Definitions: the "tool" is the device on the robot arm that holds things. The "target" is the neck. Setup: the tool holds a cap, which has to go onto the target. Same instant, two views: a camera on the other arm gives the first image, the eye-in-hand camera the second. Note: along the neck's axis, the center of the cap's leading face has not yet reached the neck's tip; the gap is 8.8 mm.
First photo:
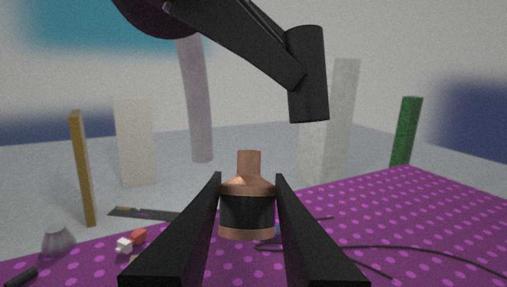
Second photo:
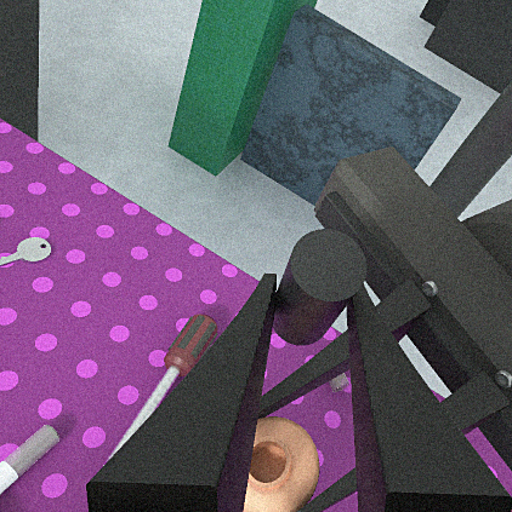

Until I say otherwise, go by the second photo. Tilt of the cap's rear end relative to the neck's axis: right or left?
Right
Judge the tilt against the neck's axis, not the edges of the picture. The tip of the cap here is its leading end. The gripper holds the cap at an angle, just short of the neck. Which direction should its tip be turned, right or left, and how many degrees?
Right, 10 degrees
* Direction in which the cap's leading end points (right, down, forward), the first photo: [0.09, 1.00, 0.02]
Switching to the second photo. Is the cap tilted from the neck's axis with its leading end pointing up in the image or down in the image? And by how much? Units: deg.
Up, 1°
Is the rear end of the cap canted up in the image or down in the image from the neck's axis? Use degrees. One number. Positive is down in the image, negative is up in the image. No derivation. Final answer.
+1
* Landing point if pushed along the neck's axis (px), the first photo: x=309, y=146
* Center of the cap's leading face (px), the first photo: x=309, y=121
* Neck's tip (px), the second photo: x=266, y=461
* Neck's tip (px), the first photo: x=249, y=150
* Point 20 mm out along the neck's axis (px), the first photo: x=250, y=105
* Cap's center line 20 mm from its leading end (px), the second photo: x=317, y=285
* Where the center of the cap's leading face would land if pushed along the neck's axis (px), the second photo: x=300, y=327
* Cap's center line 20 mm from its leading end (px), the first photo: x=304, y=64
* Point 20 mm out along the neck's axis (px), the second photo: x=259, y=451
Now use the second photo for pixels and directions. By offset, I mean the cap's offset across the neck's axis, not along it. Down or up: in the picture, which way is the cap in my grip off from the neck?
up
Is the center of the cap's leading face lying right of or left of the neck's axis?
Right
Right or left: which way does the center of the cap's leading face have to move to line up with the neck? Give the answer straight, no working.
Left
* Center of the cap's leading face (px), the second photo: x=300, y=315
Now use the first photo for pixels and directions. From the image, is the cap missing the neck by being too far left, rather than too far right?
No
